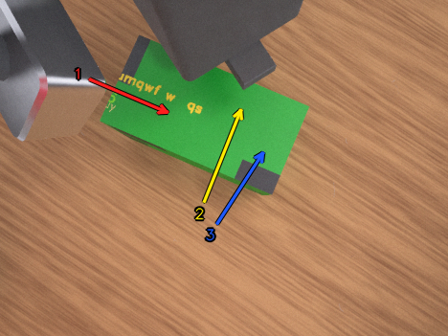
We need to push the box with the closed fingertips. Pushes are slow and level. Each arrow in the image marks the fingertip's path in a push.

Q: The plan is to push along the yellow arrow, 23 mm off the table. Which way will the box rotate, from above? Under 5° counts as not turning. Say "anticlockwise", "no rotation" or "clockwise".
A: anticlockwise
